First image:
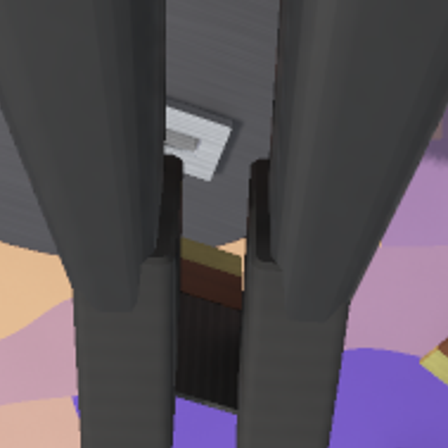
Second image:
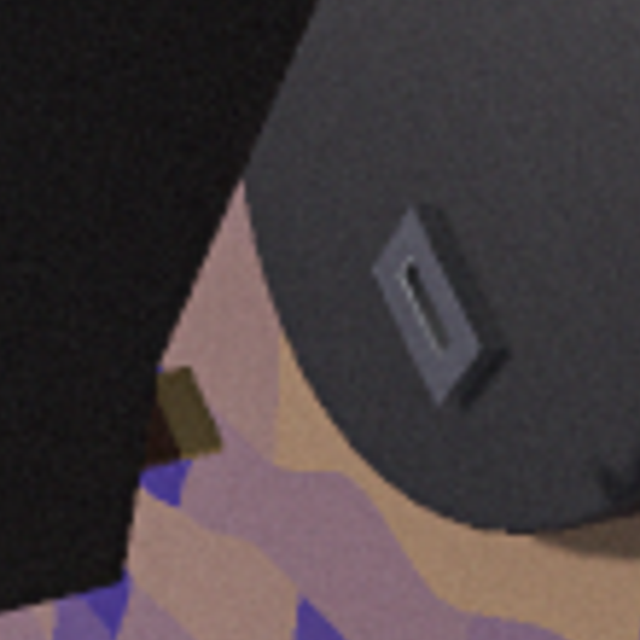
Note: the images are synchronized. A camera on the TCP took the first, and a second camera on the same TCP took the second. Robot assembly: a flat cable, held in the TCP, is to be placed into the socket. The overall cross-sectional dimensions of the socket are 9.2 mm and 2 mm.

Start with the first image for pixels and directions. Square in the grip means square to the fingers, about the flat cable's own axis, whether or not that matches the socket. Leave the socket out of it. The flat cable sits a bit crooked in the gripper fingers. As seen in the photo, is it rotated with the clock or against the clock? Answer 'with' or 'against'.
with
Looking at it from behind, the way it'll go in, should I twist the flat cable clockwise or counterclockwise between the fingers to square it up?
counterclockwise
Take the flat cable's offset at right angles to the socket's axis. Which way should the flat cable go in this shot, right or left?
It should go left.
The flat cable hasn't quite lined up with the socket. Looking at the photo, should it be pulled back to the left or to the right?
It should be pulled back to the left.
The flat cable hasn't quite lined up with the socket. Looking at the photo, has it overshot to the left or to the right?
It has overshot to the right.
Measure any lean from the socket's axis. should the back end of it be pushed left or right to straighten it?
left
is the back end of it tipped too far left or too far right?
right
